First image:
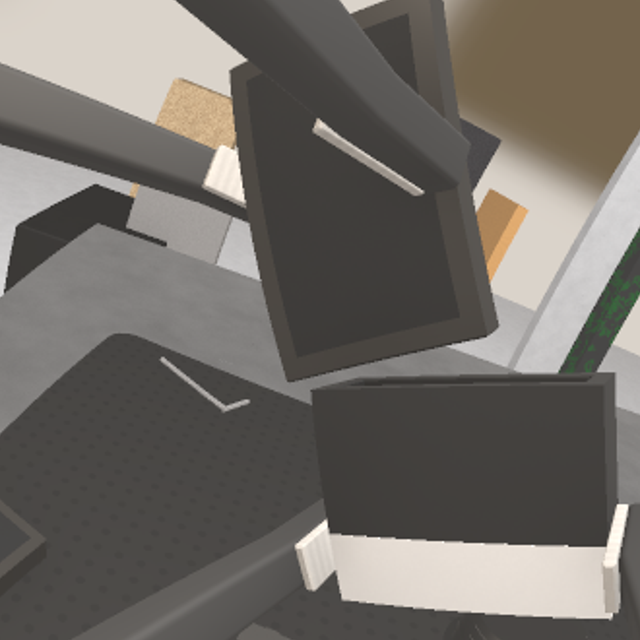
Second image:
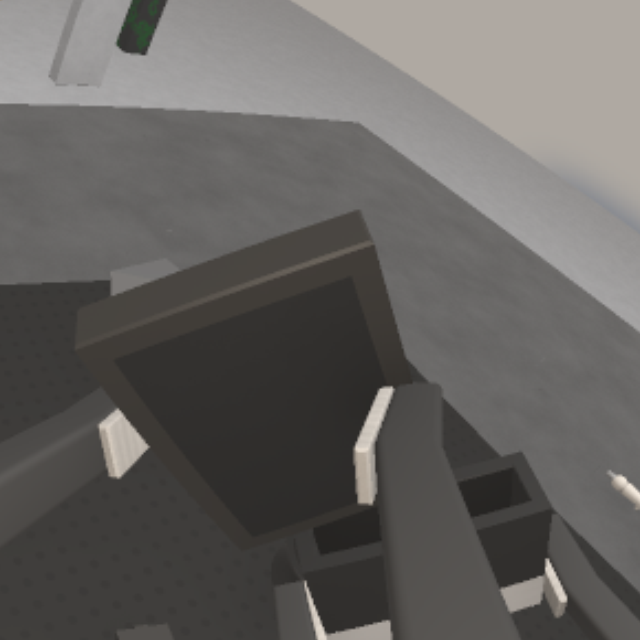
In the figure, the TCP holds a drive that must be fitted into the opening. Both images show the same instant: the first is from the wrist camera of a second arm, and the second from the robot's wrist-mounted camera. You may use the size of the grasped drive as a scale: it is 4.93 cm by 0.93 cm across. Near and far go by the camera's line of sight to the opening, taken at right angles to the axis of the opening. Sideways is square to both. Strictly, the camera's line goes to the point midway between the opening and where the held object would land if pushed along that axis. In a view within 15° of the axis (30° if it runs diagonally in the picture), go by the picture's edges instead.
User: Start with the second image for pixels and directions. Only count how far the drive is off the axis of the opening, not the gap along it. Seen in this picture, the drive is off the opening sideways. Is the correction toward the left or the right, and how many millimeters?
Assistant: Toward the right, 18.7 mm
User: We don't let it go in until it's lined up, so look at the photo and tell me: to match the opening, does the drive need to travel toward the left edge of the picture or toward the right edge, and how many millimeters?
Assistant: Toward the right edge, 18.7 mm
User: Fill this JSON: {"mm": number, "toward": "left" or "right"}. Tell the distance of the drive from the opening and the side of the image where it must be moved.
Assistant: {"mm": 18.7, "toward": "right"}
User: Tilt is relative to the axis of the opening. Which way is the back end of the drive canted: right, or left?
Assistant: It's canted left.
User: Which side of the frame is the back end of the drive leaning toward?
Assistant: Left
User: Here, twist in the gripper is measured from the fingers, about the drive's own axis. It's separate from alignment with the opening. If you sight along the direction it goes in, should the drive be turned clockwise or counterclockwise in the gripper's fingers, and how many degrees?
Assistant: Clockwise, 23 degrees
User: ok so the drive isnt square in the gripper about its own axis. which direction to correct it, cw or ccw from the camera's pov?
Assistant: cw
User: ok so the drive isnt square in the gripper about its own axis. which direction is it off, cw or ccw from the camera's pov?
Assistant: ccw
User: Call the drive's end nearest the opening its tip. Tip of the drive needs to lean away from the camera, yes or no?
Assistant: No
